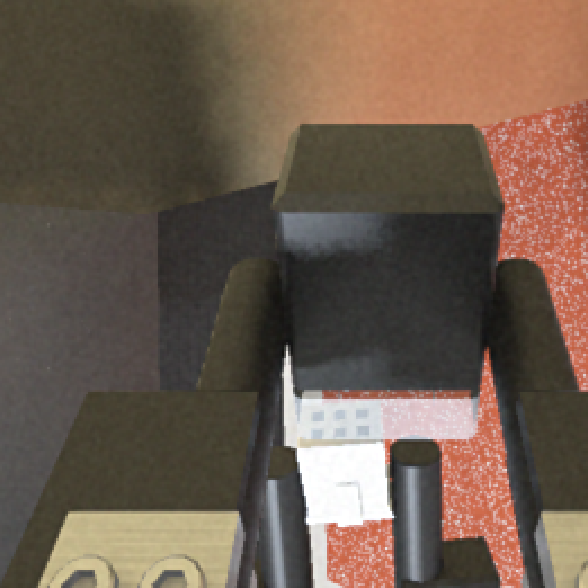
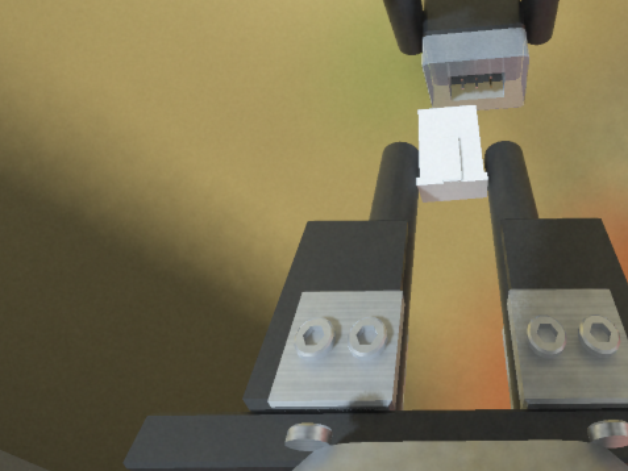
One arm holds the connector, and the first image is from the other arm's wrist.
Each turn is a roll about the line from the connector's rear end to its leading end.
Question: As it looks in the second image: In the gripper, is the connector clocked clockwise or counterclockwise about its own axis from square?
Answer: counterclockwise
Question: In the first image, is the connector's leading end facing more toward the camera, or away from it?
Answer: toward
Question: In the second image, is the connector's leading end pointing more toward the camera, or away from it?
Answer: away
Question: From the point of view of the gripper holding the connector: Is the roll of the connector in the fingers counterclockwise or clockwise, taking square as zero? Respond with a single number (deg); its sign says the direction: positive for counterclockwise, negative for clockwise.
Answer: 3
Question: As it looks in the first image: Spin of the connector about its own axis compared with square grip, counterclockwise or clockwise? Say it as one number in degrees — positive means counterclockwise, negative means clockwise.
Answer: -3
